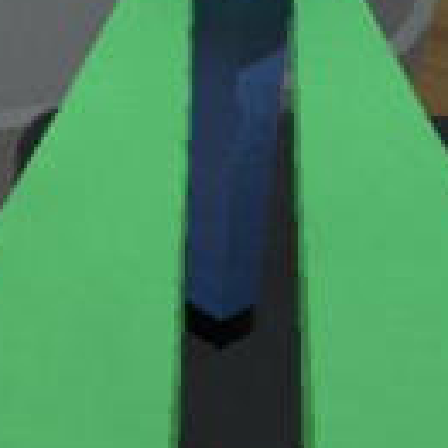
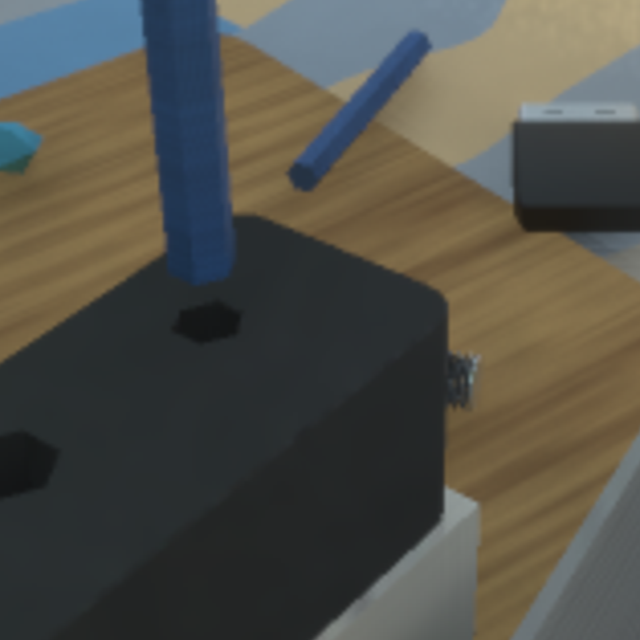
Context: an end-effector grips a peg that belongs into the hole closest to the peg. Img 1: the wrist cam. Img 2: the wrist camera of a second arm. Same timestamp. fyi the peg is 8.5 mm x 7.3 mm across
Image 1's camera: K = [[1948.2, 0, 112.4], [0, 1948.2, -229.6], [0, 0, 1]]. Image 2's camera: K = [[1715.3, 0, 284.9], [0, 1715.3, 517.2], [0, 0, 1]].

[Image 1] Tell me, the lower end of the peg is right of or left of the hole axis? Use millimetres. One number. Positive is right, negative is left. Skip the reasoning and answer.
0.0
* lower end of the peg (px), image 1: [221, 279]
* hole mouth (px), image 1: [219, 307]
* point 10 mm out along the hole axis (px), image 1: [222, 272]
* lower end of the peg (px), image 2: [202, 265]
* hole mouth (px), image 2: [207, 321]
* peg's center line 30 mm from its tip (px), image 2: [181, 31]
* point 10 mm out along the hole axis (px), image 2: [201, 252]
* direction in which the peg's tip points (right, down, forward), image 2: [0.04, 0.74, 0.67]
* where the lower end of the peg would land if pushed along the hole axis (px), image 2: [206, 320]
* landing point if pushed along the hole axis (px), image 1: [219, 308]
